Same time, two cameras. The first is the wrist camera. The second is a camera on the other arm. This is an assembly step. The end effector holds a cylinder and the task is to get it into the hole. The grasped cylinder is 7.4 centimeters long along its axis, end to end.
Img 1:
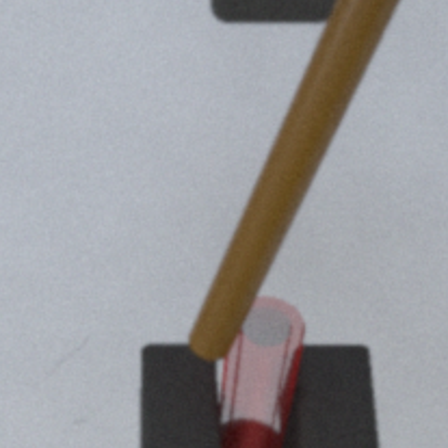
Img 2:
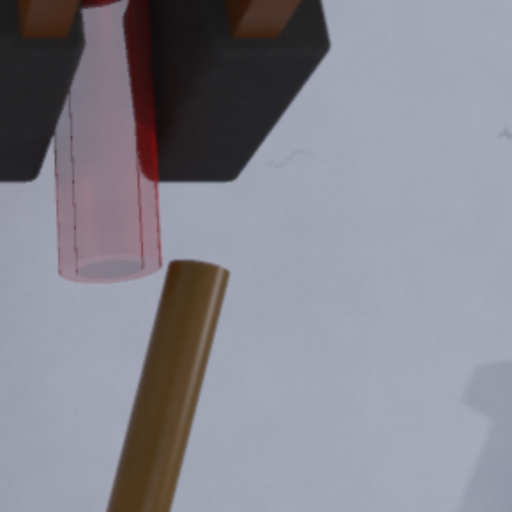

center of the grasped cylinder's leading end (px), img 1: (209, 343)
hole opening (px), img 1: (266, 326)
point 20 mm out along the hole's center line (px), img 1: (284, 212)
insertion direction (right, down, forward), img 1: [-0.01, 0.61, 0.79]
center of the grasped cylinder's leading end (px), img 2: (199, 268)
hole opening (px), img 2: (109, 269)
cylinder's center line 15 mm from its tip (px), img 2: (158, 431)
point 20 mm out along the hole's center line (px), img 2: (119, 486)
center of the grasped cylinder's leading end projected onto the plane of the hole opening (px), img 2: (198, 259)
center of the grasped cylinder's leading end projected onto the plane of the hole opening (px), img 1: (208, 347)
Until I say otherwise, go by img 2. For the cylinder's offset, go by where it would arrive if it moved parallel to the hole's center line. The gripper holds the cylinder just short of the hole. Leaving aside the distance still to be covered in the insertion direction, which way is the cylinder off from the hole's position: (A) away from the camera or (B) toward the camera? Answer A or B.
B
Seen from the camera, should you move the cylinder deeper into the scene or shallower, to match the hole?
Deeper
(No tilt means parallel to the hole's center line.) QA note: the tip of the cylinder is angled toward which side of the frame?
Right
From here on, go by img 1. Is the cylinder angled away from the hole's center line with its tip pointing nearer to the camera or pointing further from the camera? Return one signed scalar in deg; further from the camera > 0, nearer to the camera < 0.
-9
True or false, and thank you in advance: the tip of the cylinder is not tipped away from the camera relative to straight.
True
